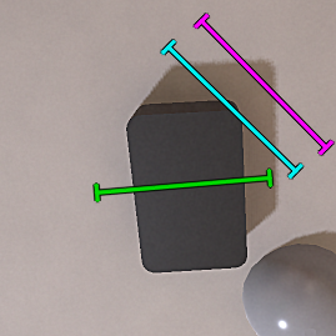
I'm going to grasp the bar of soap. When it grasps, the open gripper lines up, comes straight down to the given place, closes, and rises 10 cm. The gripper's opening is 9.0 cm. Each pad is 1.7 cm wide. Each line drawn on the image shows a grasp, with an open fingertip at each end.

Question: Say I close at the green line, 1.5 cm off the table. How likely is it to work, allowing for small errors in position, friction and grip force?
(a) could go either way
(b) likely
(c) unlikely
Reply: b
